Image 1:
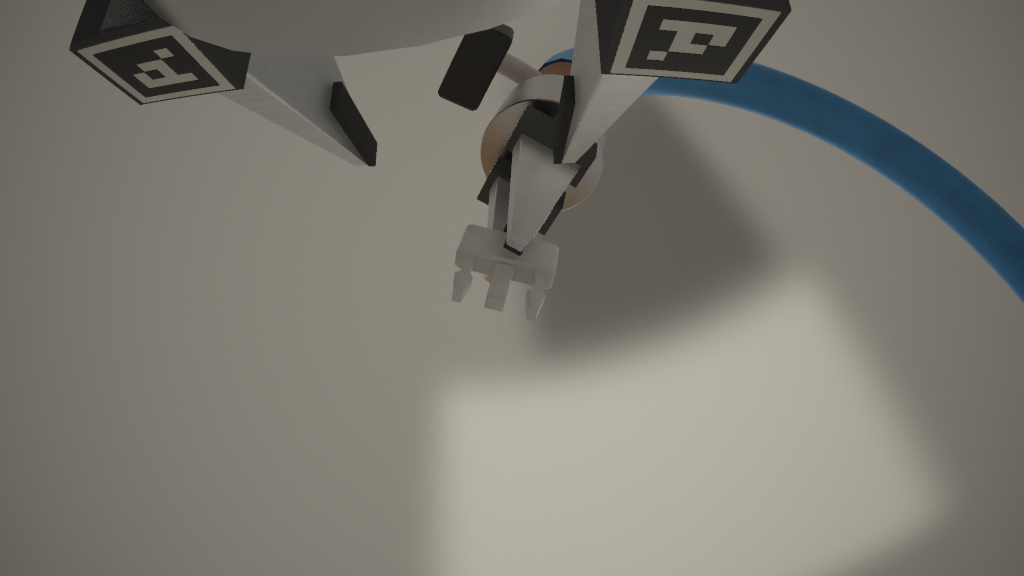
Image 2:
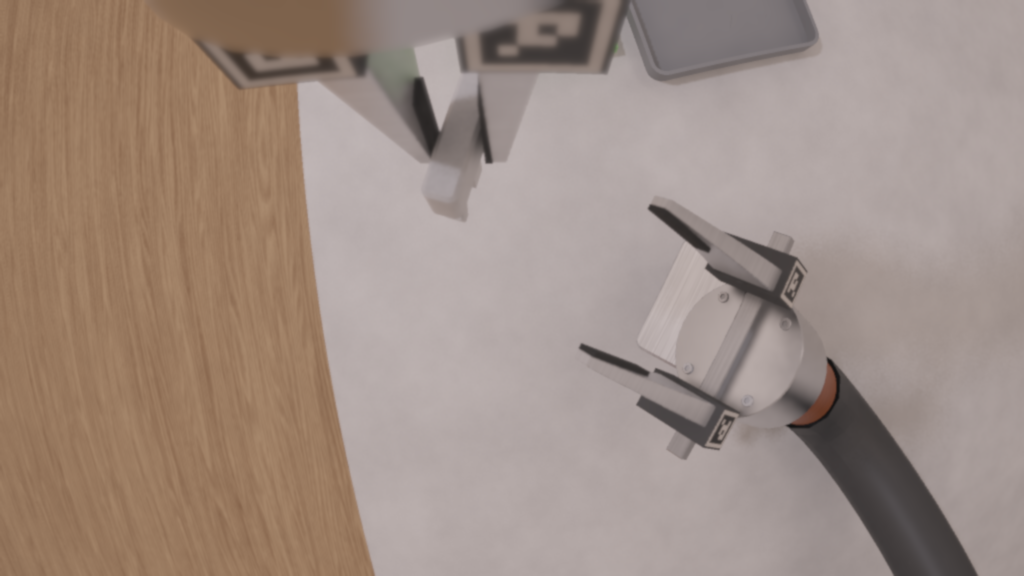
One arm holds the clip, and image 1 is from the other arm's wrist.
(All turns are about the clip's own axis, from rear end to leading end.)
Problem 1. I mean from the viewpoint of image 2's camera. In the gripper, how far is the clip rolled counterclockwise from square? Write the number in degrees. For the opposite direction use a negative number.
-15.9

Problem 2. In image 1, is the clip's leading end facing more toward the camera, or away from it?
Toward
